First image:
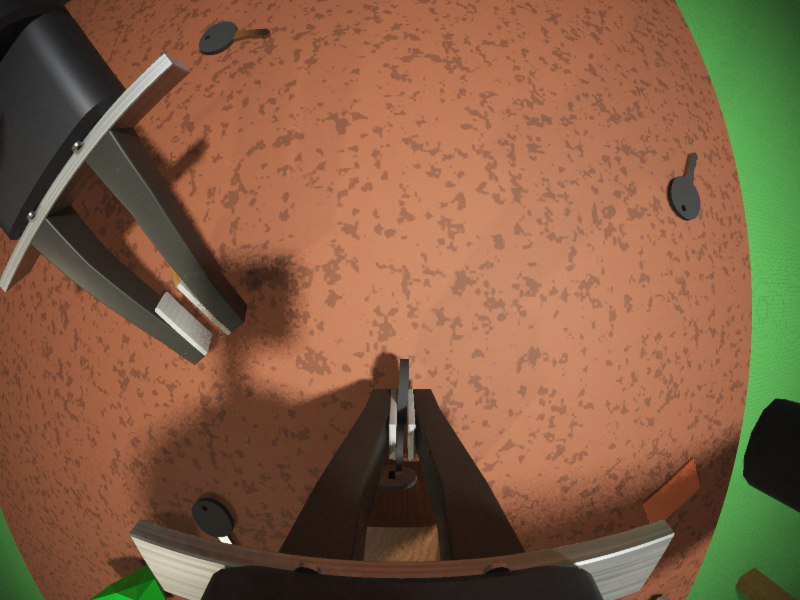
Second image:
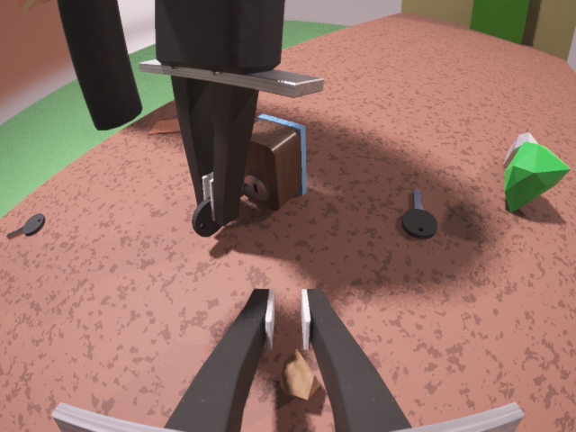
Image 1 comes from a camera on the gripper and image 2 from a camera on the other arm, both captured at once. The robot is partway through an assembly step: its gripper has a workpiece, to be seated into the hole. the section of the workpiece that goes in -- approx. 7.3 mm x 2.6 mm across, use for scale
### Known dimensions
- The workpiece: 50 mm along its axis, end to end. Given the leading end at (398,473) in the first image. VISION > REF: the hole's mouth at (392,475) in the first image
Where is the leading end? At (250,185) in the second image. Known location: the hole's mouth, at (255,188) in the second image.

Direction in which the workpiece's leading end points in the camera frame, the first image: [-0.05, 1.00, 0.00]
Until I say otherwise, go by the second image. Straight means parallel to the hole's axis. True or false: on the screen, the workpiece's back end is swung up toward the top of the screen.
True
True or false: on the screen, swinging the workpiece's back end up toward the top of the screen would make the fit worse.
True
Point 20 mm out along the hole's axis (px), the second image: (236,204)
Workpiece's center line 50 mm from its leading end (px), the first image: (404,360)
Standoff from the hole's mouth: 1.9 mm
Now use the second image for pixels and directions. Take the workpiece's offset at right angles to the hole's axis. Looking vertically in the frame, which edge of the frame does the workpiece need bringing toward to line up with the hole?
The bottom edge
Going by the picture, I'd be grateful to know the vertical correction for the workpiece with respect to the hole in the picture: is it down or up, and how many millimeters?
Down, 3.8 mm
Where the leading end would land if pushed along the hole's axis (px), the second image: (252,184)
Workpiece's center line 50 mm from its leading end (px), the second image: (195,228)
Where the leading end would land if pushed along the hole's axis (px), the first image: (398,477)
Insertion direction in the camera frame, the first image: [0.00, 1.00, 0.01]
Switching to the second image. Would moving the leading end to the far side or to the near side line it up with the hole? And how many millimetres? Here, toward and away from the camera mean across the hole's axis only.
0.0 mm
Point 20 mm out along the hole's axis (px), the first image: (391,433)
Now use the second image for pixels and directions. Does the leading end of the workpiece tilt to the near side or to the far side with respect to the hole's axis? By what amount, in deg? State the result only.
Near side, 2.3°
